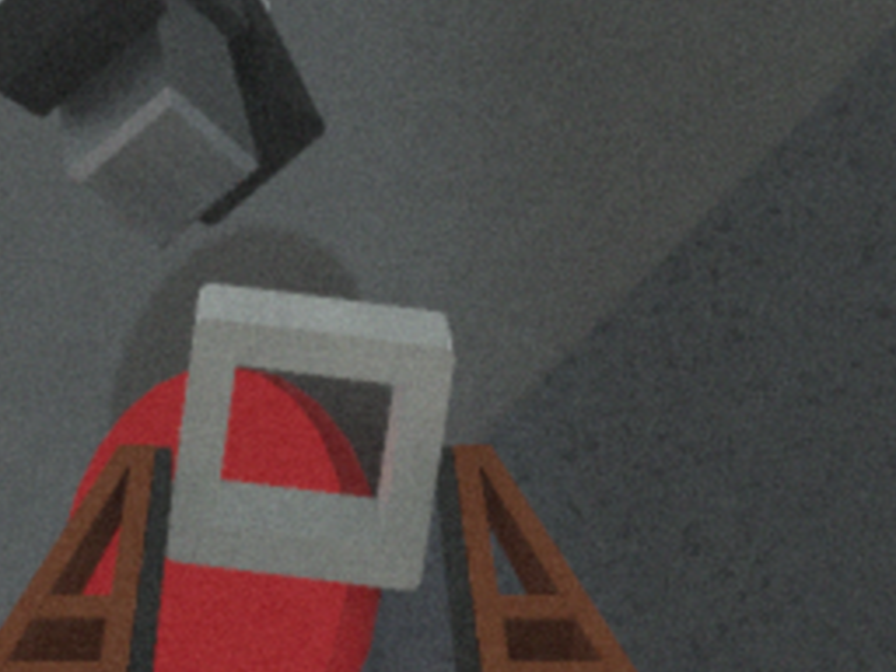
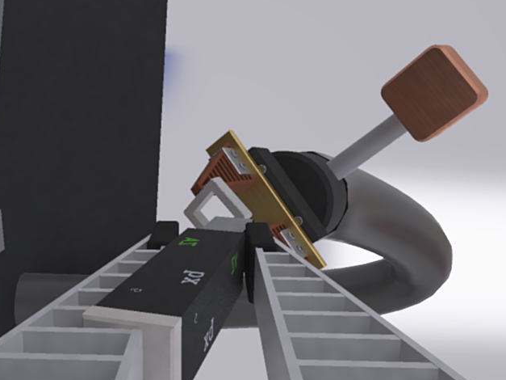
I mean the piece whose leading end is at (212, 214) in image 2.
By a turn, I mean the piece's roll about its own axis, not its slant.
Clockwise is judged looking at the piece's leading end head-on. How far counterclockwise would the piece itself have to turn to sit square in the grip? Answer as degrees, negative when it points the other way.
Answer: -8
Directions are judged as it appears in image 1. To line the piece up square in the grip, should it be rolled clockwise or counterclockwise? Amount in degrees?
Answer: 8° counterclockwise
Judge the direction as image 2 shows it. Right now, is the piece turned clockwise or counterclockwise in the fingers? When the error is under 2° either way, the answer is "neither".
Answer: counterclockwise
